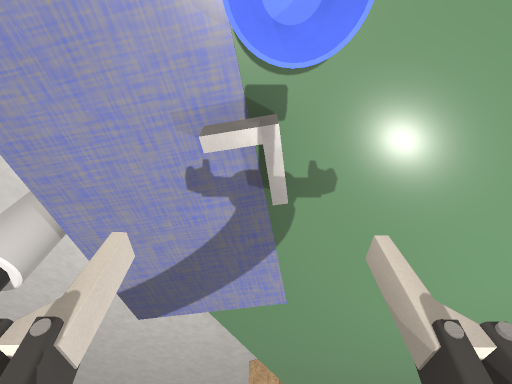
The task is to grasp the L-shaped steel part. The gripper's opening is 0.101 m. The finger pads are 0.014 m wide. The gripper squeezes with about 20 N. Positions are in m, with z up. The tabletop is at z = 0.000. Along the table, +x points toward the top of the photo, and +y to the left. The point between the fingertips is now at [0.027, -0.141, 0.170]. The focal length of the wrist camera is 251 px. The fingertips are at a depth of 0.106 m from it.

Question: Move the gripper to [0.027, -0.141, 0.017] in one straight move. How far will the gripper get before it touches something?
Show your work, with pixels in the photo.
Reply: Path of the gripper's tip: [251, 246] to [253, 124]
Height above the table: 0.170 m to 0.017 m
Nothing is in the way.
Answer: All the way
